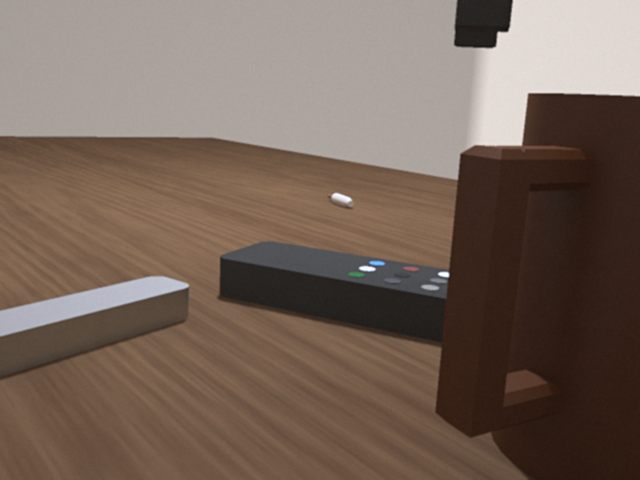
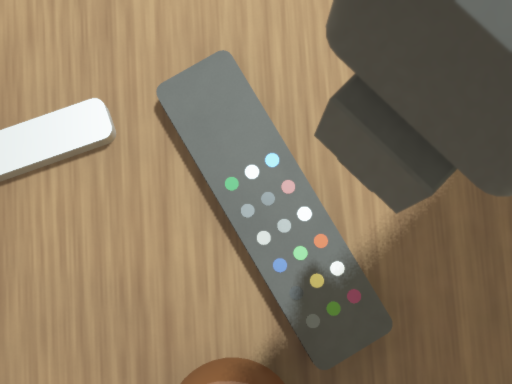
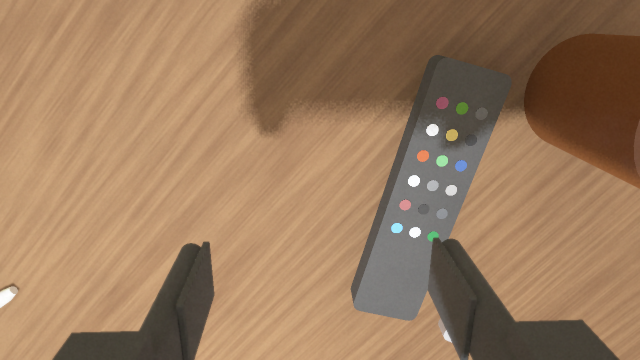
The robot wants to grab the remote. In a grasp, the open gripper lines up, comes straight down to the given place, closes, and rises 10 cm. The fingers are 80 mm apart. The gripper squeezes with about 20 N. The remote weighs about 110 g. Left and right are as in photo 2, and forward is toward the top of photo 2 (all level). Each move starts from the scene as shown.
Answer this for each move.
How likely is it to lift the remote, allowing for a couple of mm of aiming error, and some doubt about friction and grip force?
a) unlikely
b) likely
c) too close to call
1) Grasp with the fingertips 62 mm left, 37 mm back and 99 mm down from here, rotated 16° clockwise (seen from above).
a
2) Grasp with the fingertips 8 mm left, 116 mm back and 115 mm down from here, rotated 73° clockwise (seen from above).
a
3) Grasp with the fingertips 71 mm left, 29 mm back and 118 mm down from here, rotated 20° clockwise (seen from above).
b
